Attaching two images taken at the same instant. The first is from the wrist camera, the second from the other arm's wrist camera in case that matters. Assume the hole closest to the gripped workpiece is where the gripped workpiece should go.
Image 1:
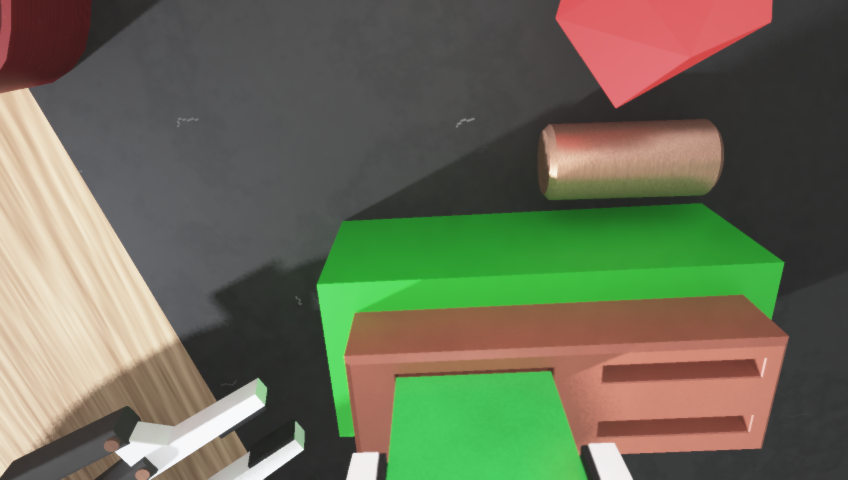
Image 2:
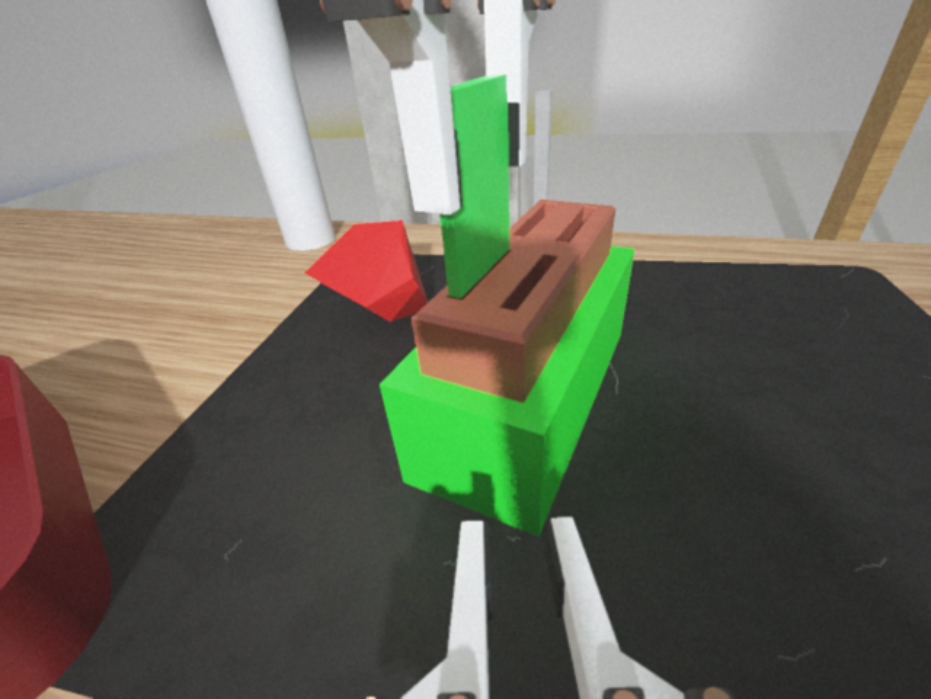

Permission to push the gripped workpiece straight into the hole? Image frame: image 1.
Yes. It's lined up and straight, so push it straight in.
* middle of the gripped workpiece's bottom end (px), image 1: [473, 381]
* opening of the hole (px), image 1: [474, 380]
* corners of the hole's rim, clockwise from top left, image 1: [395, 375], [553, 368], [553, 385], [396, 392]
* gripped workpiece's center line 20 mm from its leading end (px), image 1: [479, 433]
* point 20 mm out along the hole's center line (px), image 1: [481, 433]
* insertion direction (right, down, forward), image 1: [0.00, -0.40, 0.92]
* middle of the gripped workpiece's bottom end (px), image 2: [482, 270]
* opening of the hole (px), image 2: [482, 270]
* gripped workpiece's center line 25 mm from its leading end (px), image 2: [477, 200]
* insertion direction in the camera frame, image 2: [0.06, 0.80, 0.60]
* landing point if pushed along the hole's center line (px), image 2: [482, 271]
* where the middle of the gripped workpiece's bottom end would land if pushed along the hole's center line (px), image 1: [473, 380]
